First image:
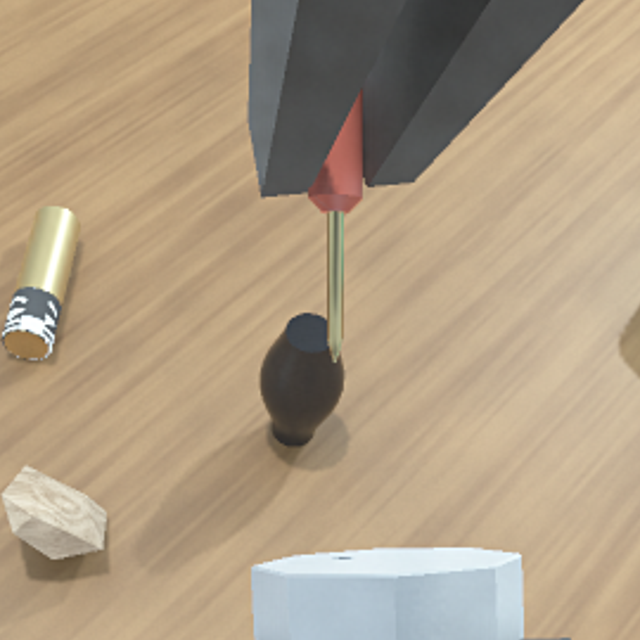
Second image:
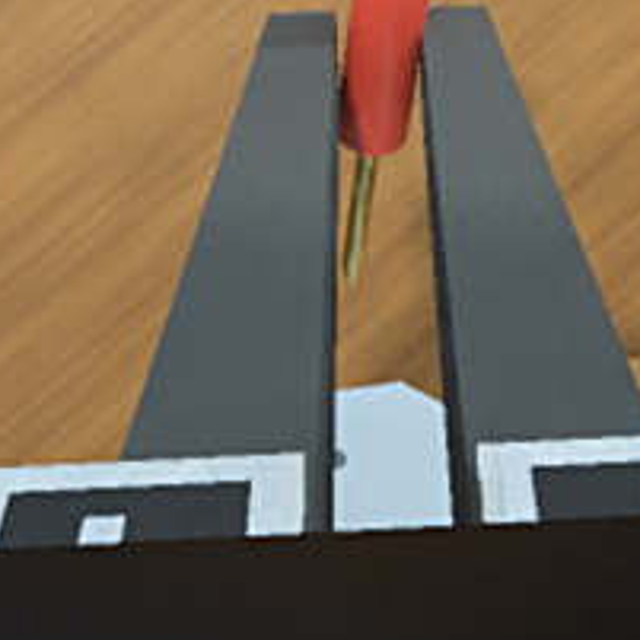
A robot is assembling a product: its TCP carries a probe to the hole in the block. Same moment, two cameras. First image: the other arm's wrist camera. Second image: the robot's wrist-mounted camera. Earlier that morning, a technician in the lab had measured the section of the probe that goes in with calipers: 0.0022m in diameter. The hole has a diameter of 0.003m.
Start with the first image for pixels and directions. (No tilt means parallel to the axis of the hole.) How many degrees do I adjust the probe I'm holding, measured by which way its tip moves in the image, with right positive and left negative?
3°
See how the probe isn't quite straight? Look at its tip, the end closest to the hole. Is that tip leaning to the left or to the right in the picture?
Left
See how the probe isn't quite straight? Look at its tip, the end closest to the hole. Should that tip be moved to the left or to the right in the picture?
Right
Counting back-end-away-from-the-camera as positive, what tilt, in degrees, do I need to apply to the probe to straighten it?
3 degrees
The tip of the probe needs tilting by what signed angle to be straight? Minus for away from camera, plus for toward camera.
+3°
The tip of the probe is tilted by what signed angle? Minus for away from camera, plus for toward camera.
-3°
